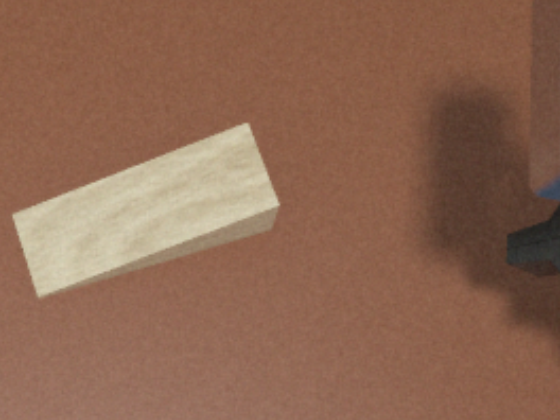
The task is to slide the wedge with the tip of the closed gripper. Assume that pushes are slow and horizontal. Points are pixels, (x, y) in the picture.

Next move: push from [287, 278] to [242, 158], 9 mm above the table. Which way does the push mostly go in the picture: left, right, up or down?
up

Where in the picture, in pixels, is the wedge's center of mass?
[174, 205]

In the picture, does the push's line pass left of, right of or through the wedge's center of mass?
Right of it

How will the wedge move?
It slides, and turns counterclockwise by about 35° (seen from above).
